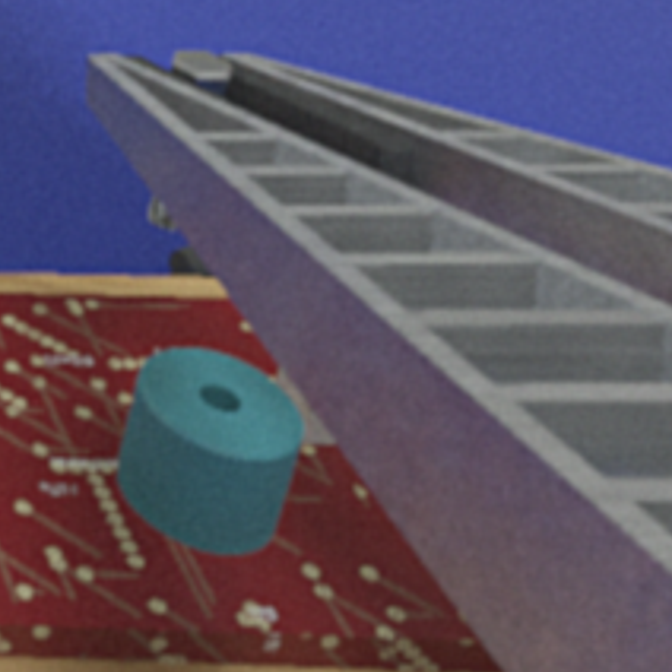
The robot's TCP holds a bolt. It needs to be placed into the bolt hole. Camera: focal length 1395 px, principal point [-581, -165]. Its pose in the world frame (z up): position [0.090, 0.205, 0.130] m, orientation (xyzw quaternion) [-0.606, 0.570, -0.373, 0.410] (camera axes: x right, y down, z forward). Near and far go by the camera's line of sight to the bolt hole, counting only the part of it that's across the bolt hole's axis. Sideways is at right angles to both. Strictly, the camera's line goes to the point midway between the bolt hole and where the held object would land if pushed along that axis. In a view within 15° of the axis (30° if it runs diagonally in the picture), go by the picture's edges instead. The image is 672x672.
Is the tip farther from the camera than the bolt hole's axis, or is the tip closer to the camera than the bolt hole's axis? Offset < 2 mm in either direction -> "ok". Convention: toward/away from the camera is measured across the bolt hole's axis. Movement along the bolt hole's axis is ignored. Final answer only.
Farther
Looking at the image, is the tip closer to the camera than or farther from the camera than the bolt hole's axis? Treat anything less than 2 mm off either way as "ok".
Farther
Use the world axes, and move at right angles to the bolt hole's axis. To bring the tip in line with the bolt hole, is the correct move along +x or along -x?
-x
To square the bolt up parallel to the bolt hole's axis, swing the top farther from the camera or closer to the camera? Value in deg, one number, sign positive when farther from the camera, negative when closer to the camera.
-1
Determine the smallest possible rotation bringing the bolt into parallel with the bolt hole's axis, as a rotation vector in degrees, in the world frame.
[-1, -1, 0]
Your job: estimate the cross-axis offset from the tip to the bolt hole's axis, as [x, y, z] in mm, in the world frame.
[-13.4, -1.2, 0.0]
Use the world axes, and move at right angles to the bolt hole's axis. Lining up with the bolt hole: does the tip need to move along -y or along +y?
-y
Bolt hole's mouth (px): [220, 398]
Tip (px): [164, 221]
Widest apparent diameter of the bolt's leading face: 35 px
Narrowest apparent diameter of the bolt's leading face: 17 px
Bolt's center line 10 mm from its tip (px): [184, 135]
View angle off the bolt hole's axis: 51°
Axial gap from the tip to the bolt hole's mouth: 9.4 mm
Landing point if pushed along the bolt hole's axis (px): [146, 297]
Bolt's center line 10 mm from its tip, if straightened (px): [184, 135]
